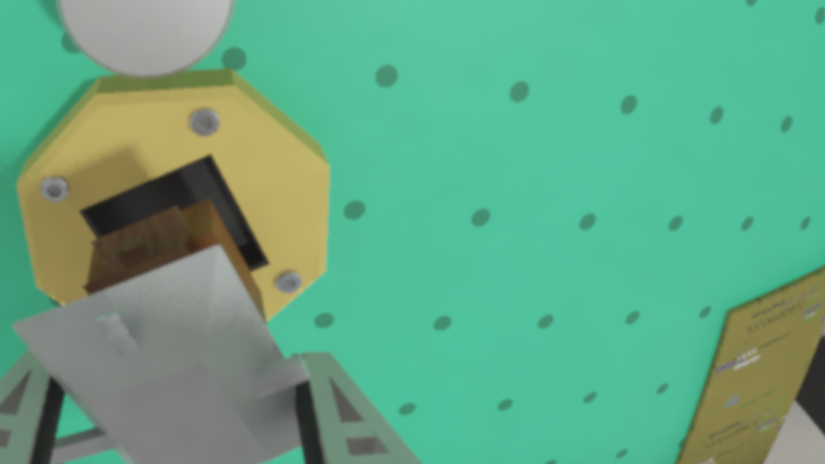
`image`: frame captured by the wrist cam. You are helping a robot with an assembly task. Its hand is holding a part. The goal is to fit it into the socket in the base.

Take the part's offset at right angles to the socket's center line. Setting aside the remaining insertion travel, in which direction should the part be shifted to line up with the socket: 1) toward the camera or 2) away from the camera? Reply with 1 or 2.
1

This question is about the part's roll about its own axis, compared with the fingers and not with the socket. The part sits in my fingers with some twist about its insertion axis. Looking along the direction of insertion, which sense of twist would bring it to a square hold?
Clockwise

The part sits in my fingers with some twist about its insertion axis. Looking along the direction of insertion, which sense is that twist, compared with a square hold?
Counterclockwise

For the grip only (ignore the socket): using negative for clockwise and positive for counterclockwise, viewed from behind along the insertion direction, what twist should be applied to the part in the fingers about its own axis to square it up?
-27°
